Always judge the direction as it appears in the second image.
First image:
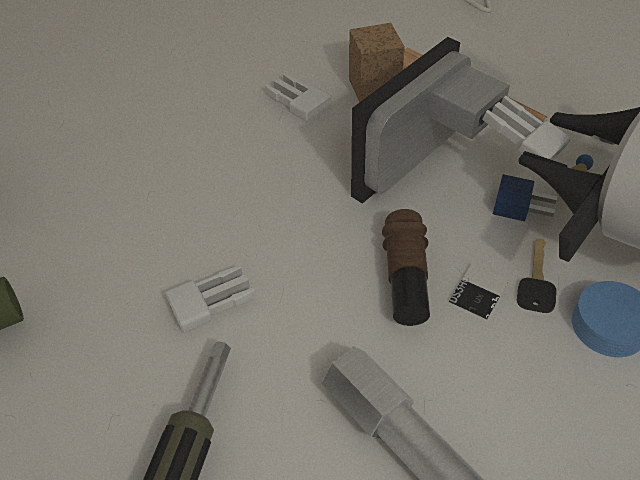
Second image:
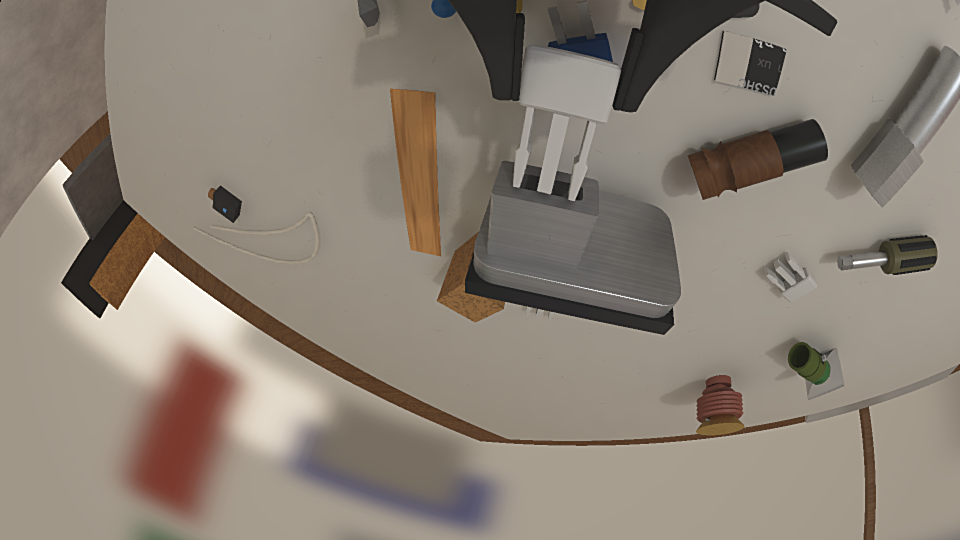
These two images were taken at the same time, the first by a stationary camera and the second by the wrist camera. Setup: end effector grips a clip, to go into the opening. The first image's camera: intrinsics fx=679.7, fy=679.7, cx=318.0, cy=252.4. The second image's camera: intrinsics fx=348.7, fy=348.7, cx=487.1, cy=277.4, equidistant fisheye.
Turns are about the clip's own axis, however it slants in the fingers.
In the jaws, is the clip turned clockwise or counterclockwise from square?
clockwise
